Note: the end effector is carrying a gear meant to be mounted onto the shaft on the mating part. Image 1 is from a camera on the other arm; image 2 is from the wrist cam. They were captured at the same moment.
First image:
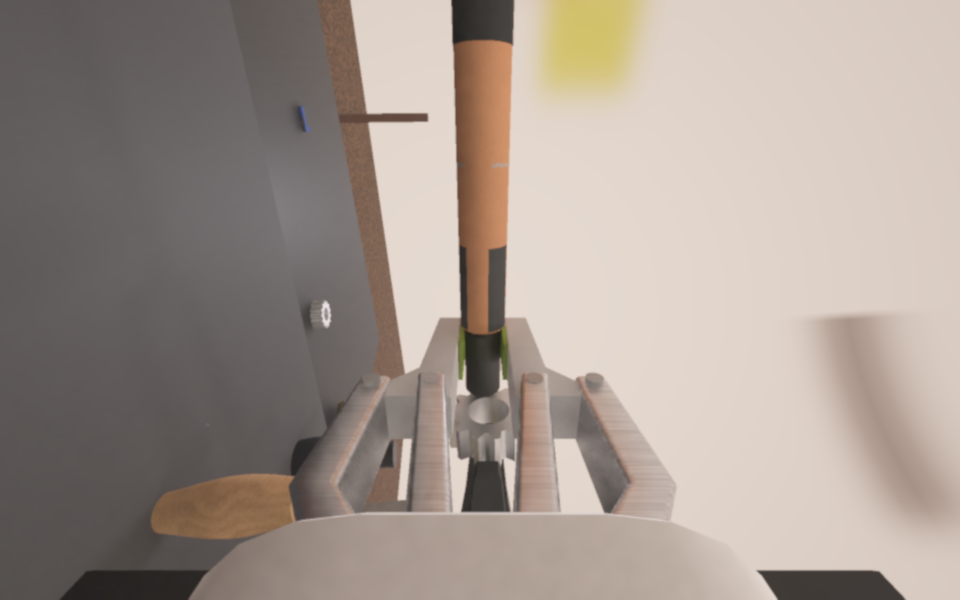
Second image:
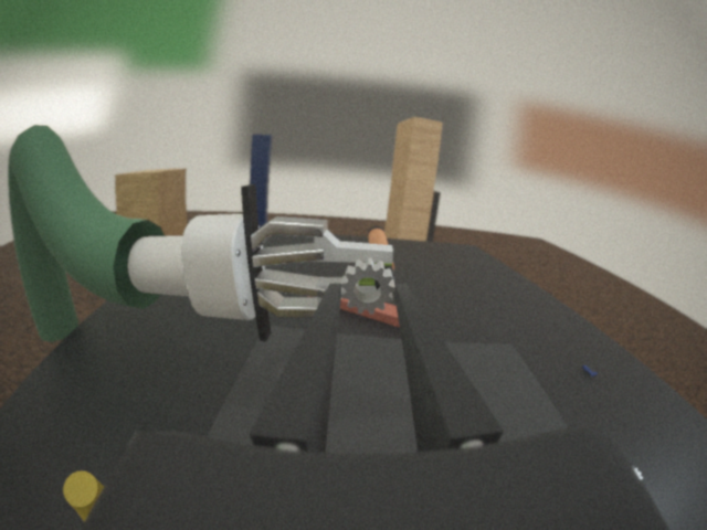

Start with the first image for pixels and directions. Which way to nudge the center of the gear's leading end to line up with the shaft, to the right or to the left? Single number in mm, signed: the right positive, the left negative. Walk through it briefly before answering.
Leading end at [488, 410], shaft at [482, 390]
Gap along the axis ≈ 0.8 mm
Pushed straight on, it lands at [488, 408]
Its miss has a component of 5.8 px to the right
Scale that way ≈ 2.72 px/mm
Offset = 5.8 / 2.72 = 2.1 mm
=> -2.1
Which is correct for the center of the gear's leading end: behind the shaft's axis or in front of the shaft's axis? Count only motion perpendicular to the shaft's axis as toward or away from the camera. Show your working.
The first image: leading end at [488, 410], shaft at [482, 390]
The second image: leading end at [368, 282], shaft at [385, 285]
Let g be the gap along the axis, d the offset away from the first image's camera, and s the offset to the right in the first image
s ≈ 2.1 mm
In the first image it looks 6.9 mm out along the axis: 0.8 g - 0.6 d + 0.01 s = 6.9
In the second image it looks -9.8 mm across the axis (right is positive): 0.98 d + 0.2 s = -9.8
Solving: g = 0.8 mm, d = -10.4 mm
=> In front
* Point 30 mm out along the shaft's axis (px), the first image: [482, 449]
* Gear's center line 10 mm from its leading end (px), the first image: [489, 432]
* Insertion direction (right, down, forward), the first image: [0.00, -0.91, -0.41]
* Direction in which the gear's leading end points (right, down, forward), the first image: [-0.03, -0.92, -0.39]
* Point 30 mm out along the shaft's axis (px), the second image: [390, 309]
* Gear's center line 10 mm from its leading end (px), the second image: [367, 288]
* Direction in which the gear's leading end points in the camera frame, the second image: [0.04, -0.32, 0.95]
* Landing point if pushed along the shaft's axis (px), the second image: [368, 281]
